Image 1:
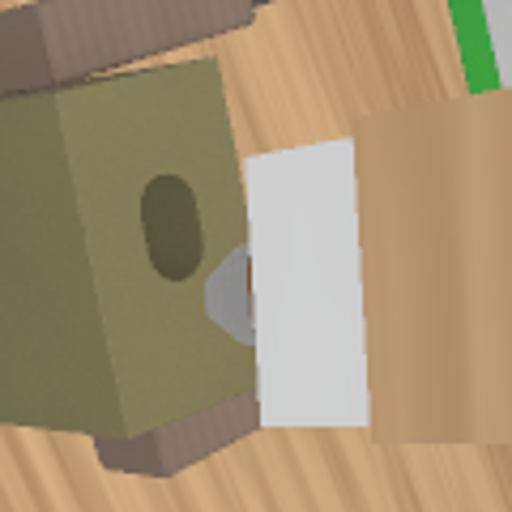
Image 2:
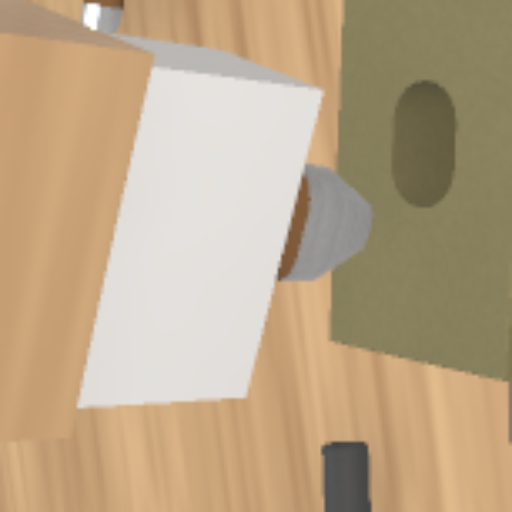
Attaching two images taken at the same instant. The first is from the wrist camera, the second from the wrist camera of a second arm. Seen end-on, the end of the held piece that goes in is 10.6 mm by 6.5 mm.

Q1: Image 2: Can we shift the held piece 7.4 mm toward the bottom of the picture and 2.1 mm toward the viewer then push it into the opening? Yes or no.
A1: No. That move goes the wrong way. Tilt the held piece's rear end 4° toward the bottom of the picture, pivoting on its tip. Roll it 13° anticlockwise, as seen from its rear end. Move the held piece 7.4 mm toward the top of the picture and 2.1 mm toward the viewer. Then slide it straight in.
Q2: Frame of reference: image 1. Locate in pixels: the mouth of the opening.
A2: [172, 227]
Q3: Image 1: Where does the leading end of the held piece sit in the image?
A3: [216, 297]
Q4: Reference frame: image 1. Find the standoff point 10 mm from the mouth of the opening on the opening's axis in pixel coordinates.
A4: [231, 225]
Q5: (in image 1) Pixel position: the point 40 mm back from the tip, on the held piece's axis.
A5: [490, 272]
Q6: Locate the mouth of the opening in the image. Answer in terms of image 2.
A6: [423, 144]
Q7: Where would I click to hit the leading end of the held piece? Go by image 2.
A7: [358, 225]
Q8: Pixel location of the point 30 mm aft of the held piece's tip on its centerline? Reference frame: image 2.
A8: [79, 213]
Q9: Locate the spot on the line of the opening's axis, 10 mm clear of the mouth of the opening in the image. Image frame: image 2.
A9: [348, 143]
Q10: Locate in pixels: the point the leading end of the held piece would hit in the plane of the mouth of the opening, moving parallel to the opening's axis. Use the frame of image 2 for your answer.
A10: [408, 222]
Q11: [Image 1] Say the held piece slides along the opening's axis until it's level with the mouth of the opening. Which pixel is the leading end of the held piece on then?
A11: [176, 297]
